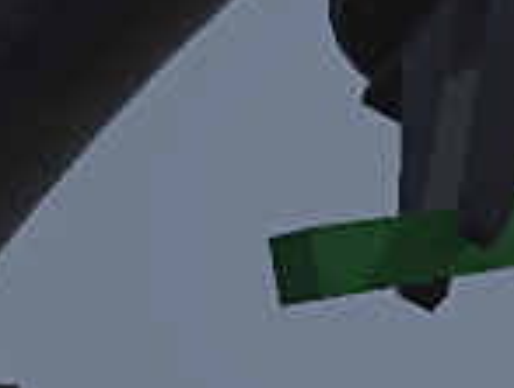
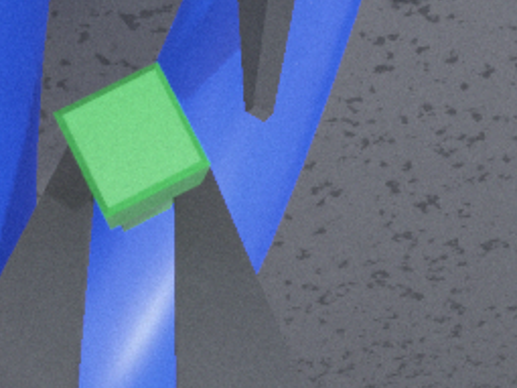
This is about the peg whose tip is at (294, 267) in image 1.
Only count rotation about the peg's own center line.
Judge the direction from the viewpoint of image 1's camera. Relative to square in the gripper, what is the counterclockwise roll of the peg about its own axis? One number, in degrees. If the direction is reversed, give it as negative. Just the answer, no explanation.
-28
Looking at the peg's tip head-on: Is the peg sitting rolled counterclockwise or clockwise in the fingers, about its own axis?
clockwise
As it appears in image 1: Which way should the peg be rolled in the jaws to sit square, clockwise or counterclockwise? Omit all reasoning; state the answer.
counterclockwise
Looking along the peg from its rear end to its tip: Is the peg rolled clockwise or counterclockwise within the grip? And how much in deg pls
counterclockwise, 28°
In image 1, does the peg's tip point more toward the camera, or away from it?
toward
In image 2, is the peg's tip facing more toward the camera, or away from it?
away
